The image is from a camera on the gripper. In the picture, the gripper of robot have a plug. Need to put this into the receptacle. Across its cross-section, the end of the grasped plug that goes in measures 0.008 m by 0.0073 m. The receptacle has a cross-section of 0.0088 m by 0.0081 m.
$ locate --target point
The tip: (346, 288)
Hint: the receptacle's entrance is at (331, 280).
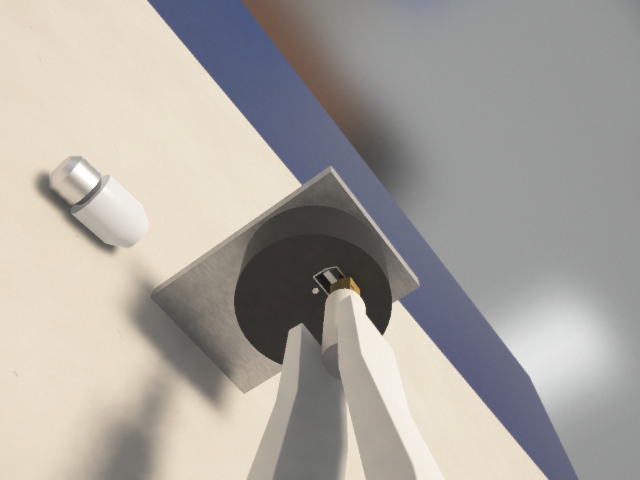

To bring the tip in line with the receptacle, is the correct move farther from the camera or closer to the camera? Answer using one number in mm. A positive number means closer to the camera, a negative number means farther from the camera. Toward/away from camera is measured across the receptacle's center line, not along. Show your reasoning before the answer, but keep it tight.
Tip at (346, 288), receptacle at (331, 280)
Gap along the axis ≈ 1.9 mm
Pushed straight in, it lands at (345, 285)
Its miss has a component of 5.9 px farther from the camera
Scale that way ≈ 2.61 px/mm
Offset = 5.9 / 2.61 = 2.3 mm
Answer: 2.3
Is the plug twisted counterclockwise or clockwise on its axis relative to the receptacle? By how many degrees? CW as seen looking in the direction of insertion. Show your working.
Across its tip, its midline runs from (336, 293) to (355, 283)
Matched to the receptacle, that would run from (337, 293) to (354, 282)
So it's rolled about 2° clockwise
Answer: 2° clockwise
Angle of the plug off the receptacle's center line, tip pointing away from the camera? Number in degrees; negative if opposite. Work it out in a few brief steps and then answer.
If it were straight, the plug would be seen about 29° from end-on
It's seen about 28° from end-on
Its back end leans 29 - 28 = 1° closer to the camera, so its tip points farther from the camera
Answer: 1
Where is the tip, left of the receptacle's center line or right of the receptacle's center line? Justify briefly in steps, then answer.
Tip at (346, 288), receptacle at (331, 280)
Gap along the axis ≈ 1.9 mm
Pushed straight in, it lands at (345, 285)
Its miss has a component of 14.0 px right
Scale that way ≈ 2.97 px/mm
Offset = 14.0 / 2.97 = 4.7 mm
Answer: Right
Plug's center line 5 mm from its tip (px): (345, 295)
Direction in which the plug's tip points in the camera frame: [0.06, -0.40, 0.92]
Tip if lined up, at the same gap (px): (331, 282)
